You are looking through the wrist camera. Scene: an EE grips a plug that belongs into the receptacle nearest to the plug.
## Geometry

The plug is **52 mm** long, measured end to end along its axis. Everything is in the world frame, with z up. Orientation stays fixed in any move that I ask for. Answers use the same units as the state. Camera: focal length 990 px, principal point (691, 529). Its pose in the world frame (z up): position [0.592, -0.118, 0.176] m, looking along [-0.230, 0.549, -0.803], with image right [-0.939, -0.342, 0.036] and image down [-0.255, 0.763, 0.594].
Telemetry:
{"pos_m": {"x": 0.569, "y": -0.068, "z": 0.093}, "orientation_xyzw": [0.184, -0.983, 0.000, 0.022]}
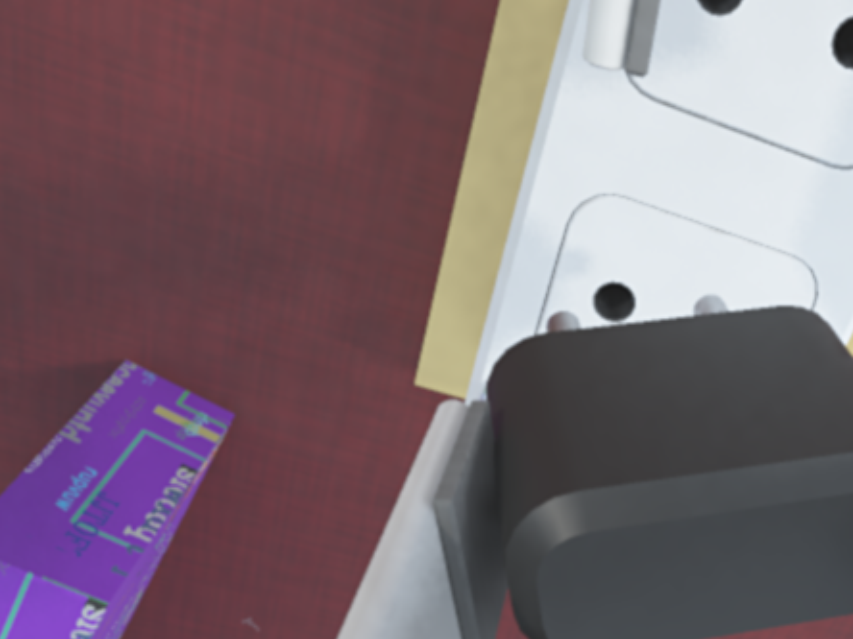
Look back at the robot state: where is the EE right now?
{"x": 0.569, "y": -0.068, "z": 0.093}

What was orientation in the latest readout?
[0.184, -0.983, 0.000, 0.022]
